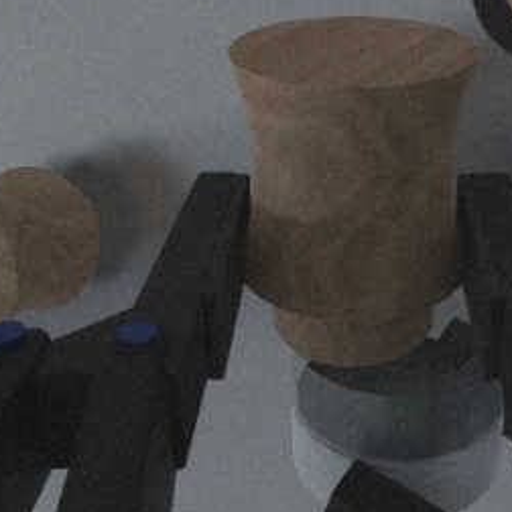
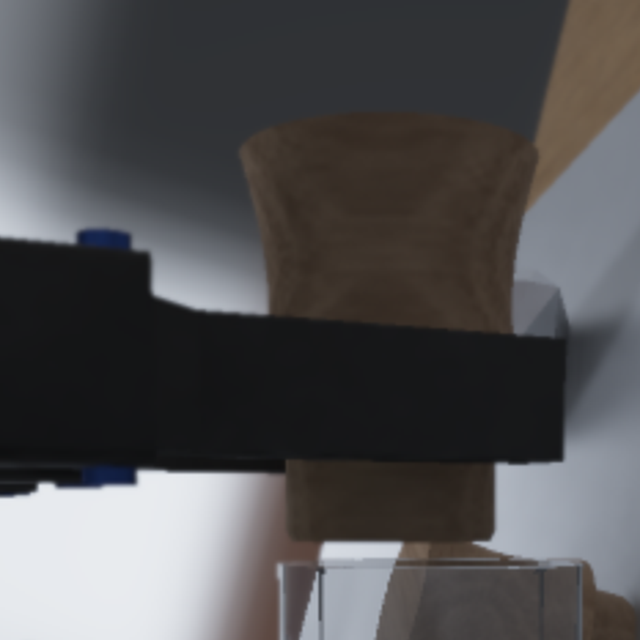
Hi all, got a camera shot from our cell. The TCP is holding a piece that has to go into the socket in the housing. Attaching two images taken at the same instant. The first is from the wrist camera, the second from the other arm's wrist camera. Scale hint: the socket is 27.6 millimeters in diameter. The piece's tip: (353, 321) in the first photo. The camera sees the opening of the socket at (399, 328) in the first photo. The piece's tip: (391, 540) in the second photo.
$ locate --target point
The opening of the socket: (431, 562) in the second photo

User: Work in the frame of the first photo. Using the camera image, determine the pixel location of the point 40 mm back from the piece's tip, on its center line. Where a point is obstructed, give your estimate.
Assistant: (353, 93)
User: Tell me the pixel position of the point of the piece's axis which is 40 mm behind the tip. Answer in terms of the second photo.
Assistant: (390, 218)
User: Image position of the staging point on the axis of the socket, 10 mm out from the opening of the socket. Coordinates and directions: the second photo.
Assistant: (431, 481)
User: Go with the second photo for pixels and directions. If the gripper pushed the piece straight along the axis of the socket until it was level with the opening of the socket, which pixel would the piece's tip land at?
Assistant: (391, 561)
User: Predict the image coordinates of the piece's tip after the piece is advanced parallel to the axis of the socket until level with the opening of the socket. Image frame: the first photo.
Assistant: (353, 334)
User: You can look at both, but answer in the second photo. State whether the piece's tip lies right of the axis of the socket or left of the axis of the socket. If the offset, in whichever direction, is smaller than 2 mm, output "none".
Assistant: Left
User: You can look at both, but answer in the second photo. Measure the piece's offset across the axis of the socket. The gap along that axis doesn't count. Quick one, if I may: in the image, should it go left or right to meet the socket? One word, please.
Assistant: right
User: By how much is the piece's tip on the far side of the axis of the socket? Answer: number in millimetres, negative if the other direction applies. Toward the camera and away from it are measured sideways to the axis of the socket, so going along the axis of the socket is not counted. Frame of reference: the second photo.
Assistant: 6.3
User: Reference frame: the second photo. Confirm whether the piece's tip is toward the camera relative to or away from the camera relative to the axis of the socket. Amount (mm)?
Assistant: Away, 6.3 mm
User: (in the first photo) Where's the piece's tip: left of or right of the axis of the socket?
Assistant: Left
